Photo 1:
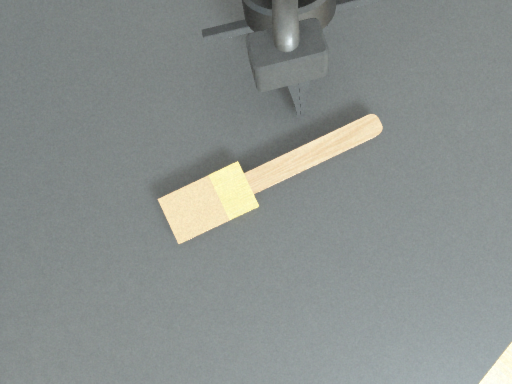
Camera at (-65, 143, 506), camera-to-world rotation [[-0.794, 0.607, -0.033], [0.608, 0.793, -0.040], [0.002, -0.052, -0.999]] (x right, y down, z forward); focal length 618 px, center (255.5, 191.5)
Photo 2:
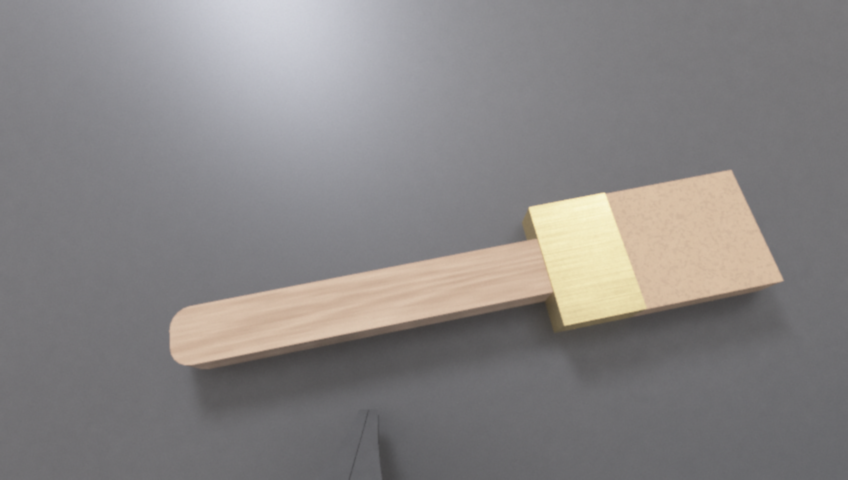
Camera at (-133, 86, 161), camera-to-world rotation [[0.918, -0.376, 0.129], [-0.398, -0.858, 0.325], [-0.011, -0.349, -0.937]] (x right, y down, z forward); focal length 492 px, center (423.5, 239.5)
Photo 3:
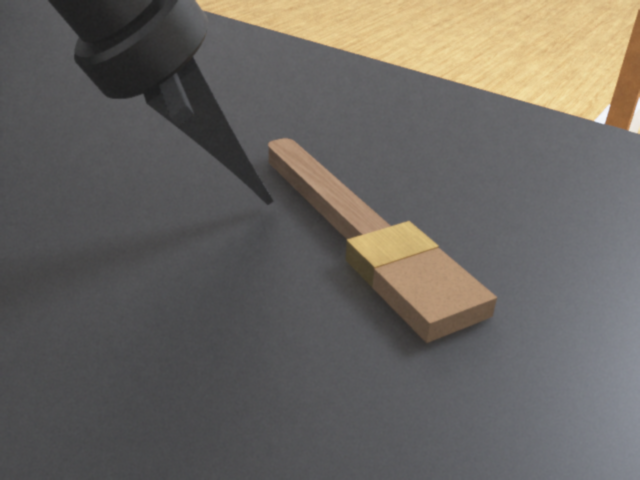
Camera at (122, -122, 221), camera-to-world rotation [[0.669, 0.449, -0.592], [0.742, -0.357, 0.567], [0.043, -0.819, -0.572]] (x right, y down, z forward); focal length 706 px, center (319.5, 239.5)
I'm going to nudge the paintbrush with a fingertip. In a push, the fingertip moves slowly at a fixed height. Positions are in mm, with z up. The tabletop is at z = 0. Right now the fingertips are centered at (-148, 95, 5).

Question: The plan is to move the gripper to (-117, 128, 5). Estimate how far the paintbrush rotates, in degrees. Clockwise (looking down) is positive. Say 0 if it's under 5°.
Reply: 10

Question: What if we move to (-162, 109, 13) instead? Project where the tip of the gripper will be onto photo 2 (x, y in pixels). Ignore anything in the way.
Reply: (303, 388)

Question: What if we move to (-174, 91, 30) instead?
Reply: (262, 474)
